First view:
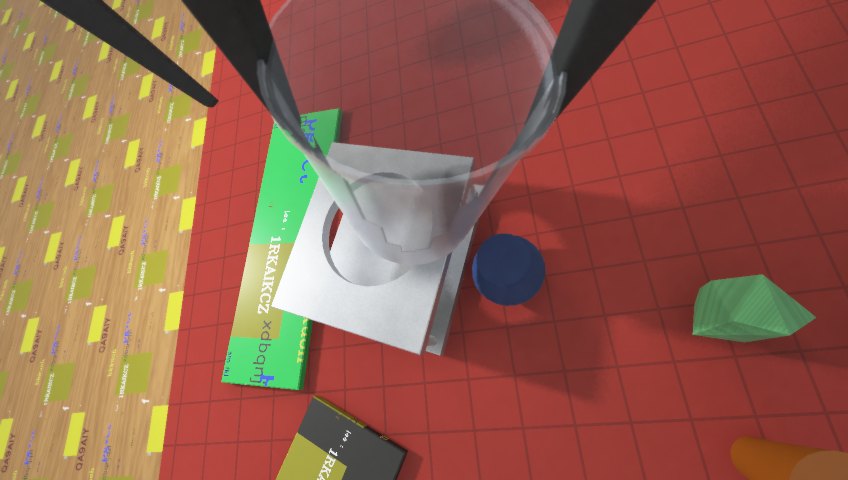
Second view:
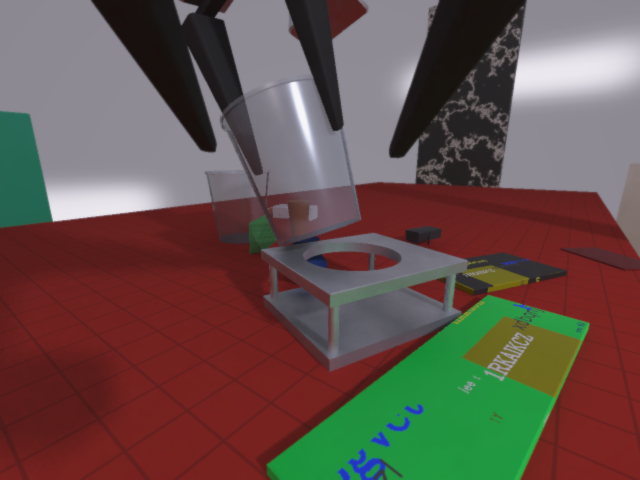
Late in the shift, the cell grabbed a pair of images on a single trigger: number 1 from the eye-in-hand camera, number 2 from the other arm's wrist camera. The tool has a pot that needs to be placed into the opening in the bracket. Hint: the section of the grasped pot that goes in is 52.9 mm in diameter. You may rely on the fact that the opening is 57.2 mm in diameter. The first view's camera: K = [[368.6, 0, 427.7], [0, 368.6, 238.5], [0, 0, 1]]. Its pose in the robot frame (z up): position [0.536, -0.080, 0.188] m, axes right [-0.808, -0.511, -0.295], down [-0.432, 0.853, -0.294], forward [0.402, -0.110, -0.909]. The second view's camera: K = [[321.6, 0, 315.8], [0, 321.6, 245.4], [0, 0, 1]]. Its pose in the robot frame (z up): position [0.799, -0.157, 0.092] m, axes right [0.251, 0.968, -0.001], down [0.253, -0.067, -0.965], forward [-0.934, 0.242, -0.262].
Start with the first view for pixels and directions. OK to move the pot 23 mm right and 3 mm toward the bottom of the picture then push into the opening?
Not yet. That move goes the wrong way. Swing the pot's tail end 20° left and 5° toward the bottom of the picture, pivoting on its leading end. Move the pot 23 mm left and 3 mm toward the bottom of the picture. Then slide it straight in.
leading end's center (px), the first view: (412, 207)
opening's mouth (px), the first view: (374, 226)
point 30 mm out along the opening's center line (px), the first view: (342, 202)
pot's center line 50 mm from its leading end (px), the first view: (413, 131)
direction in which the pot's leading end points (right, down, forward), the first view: [-0.05, 0.39, 0.92]
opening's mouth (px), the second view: (351, 254)
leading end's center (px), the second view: (320, 232)
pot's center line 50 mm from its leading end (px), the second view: (294, 153)
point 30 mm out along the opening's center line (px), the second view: (353, 203)
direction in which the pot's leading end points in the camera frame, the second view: [0.31, 0.95, 0.08]
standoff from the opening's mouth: 11 mm
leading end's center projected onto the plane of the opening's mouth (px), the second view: (319, 248)
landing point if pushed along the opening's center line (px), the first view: (419, 215)
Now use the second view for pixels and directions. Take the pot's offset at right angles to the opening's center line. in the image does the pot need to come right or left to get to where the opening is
right
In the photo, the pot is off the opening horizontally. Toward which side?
The left side
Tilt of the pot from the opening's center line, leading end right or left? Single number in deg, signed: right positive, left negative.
18
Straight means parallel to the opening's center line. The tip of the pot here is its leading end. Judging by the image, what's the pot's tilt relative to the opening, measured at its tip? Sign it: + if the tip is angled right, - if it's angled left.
18°
